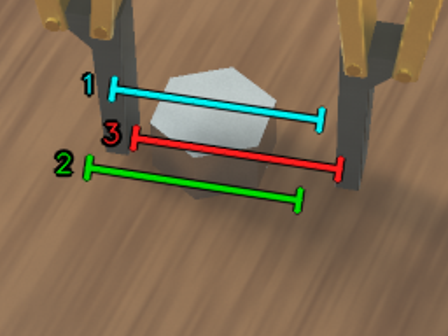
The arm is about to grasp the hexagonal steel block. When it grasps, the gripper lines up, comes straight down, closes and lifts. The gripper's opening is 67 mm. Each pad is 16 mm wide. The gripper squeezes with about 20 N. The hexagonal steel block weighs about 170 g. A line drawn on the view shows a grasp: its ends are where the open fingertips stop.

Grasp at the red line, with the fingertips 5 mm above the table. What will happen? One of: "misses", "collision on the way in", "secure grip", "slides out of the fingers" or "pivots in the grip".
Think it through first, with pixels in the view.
Open fingertips: [134, 138] and [339, 169]
Way in: clear.
The fingers overlap it by 15 mm from their tips.
Width at the pads: 35 mm
Once gripped, the pads press on it head-on.
Weight: about 170 g
Center of mass: [214, 132], 3 mm horizontally from the middle of where it's gripped
The pads can hold that.
Answer: secure grip
